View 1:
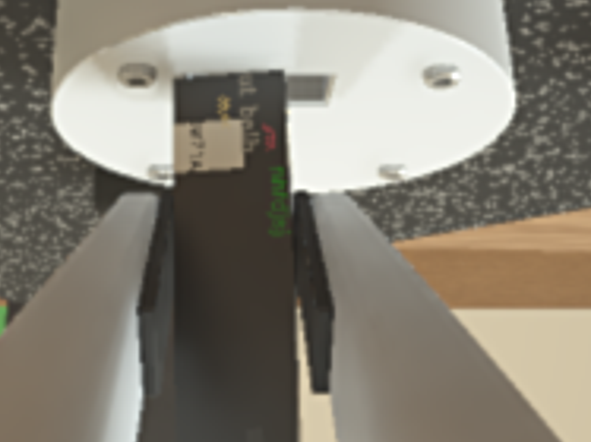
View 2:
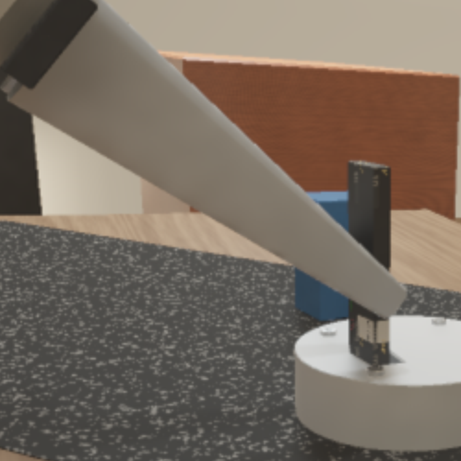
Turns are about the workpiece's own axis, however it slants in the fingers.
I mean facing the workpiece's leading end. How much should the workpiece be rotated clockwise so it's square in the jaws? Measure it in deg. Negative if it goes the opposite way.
-7.6
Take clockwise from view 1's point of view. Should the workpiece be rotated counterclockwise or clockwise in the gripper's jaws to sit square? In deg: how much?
clockwise, 7.6 deg
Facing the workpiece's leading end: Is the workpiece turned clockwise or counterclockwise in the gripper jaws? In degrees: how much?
clockwise, 7.6 deg
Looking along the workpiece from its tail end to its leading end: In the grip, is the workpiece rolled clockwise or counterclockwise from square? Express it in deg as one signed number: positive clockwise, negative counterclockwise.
-7.6
